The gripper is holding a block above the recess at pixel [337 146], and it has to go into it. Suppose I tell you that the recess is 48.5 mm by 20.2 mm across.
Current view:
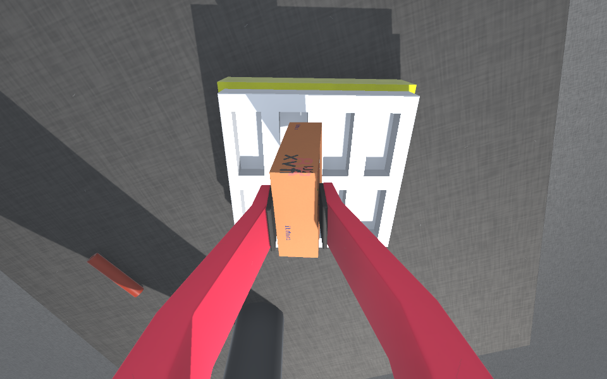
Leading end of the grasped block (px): x=306, y=158
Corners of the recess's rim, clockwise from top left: x=325, y=112, x=354, y=112, x=348, y=176, x=322, y=176
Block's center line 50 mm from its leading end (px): x=298, y=203
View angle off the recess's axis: 21 degrees
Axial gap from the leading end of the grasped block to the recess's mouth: 26 mm
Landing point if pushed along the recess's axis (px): x=305, y=145
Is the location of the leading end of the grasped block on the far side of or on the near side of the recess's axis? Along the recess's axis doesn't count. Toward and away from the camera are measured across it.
Near side
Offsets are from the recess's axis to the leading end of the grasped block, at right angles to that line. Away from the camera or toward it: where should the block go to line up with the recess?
Away from it
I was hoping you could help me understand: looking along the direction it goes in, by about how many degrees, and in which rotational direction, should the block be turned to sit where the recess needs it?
3° clockwise
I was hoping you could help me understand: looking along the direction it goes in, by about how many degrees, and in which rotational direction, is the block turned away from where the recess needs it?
3° counterclockwise
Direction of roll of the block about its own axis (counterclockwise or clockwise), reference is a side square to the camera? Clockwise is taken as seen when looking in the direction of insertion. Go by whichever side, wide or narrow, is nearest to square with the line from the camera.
Counterclockwise
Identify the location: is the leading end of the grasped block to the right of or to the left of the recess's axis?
Left
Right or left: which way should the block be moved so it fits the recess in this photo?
right
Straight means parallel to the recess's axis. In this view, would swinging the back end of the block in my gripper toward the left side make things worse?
Yes
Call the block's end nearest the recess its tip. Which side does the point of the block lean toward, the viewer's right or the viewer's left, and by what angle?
The viewer's right, 7°
